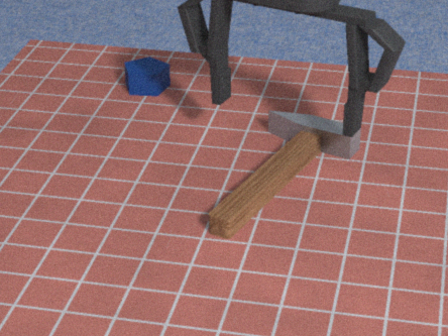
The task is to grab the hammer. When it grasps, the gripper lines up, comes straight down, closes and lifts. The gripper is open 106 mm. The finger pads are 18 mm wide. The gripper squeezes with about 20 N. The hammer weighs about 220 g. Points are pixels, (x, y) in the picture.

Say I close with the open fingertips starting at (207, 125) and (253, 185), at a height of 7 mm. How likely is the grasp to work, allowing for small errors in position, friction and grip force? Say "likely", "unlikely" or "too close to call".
unlikely
